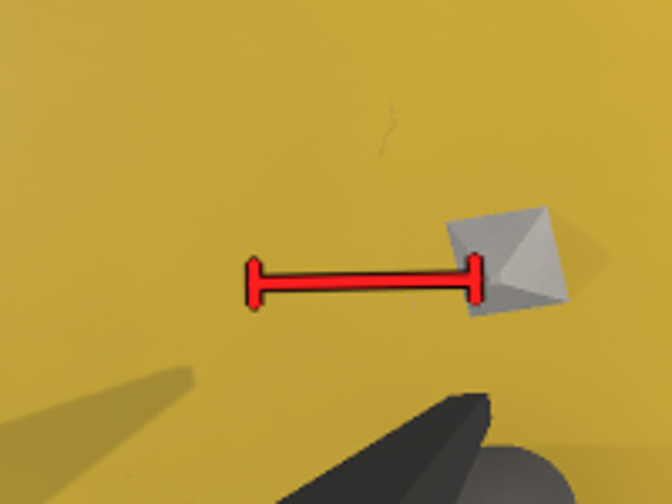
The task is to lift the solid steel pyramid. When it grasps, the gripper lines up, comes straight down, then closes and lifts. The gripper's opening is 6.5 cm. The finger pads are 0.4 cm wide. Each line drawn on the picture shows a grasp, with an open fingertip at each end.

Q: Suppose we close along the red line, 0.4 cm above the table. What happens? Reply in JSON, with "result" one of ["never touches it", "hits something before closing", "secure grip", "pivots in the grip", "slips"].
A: {"result": "hits something before closing"}
